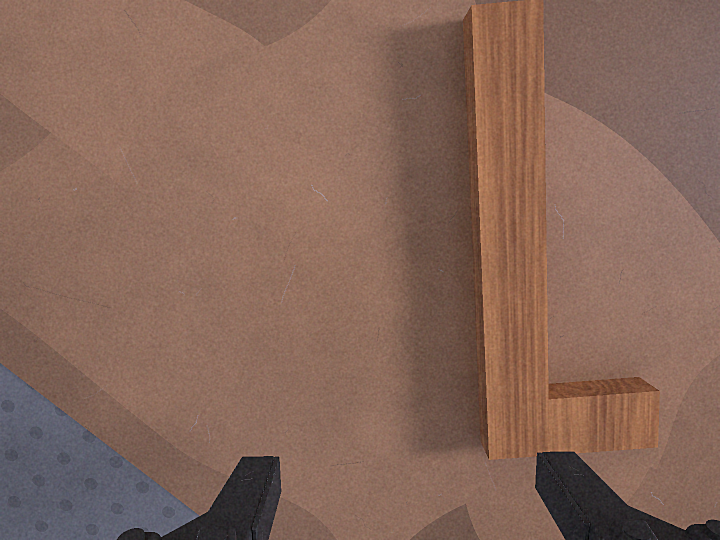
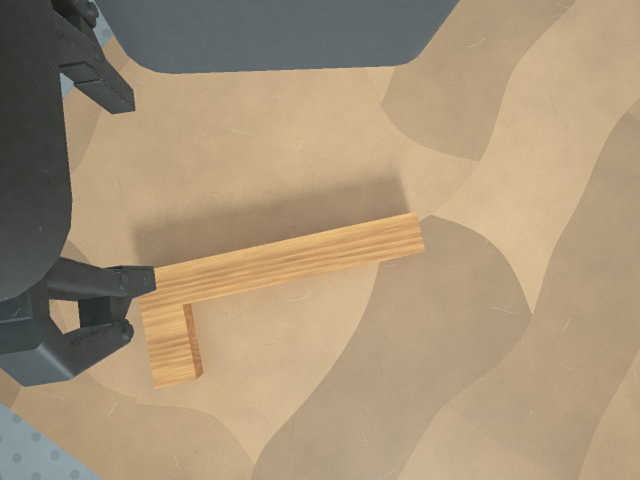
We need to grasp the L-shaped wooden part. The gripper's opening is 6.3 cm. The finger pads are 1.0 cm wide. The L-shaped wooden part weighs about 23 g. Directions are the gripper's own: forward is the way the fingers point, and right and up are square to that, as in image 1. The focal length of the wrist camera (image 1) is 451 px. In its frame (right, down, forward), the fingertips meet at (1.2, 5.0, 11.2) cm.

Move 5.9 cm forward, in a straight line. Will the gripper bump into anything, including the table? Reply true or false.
true
